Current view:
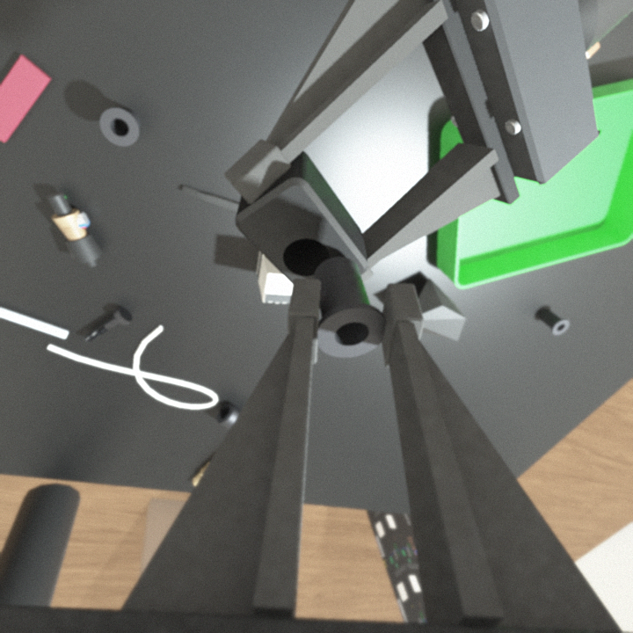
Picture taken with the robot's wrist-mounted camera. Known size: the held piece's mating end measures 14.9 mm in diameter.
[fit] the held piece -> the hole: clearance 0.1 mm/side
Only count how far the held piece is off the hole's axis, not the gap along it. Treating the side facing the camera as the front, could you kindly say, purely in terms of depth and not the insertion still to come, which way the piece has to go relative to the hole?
Toward the front

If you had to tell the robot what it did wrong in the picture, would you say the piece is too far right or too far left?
I'd say it's too far right.

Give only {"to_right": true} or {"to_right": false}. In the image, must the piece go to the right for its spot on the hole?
{"to_right": false}

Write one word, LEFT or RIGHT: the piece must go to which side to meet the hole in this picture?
LEFT

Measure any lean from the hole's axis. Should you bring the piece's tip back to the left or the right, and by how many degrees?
The right, 6°
